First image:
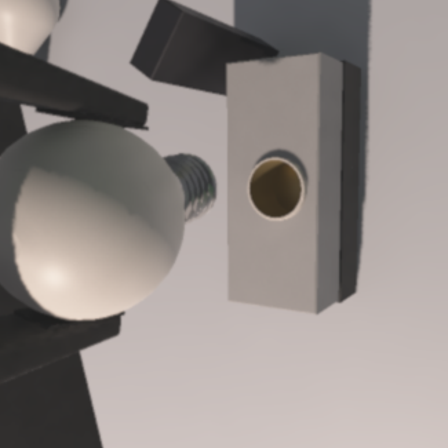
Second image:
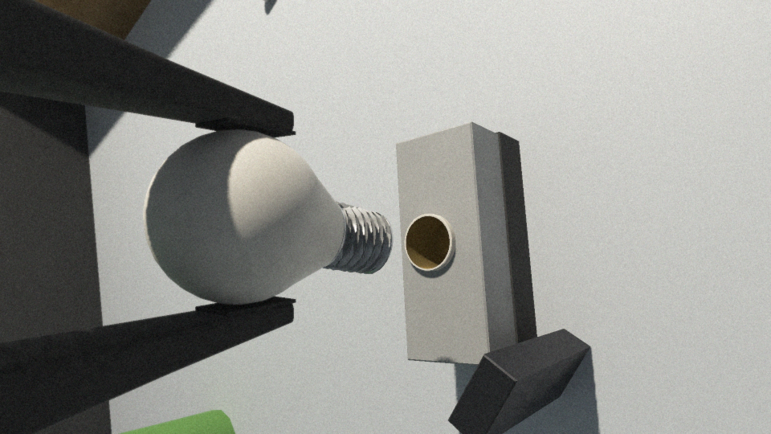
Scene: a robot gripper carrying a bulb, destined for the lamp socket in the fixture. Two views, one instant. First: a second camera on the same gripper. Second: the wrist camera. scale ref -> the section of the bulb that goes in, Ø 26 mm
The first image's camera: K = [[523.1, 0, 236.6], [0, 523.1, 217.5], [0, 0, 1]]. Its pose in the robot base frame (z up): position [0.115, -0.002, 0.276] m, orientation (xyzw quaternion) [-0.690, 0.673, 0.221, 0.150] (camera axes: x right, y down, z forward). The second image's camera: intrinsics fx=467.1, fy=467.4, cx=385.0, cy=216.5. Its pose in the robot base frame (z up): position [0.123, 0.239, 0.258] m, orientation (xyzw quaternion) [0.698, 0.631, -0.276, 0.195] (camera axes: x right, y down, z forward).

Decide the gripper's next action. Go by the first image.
Tilt the bulb's back end 7.5° up in the image and 5.2° away from the camera, pivoting on its leading end. Move the bulb 4.1 mm down in the image and 9.3 mm toward the camera. Then guide it straight in.
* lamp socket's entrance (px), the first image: [274, 189]
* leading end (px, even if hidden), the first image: [189, 186]
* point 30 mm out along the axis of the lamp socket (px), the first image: [242, 192]
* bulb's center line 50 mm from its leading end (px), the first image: [105, 213]
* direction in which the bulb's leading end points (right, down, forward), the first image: [0.41, -0.22, 0.88]
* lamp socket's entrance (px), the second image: [427, 242]
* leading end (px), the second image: [372, 243]
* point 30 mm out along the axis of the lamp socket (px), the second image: [390, 240]
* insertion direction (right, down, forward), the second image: [0.63, 0.08, 0.77]
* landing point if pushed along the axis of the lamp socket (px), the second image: [443, 246]
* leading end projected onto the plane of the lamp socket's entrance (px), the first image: [256, 181]
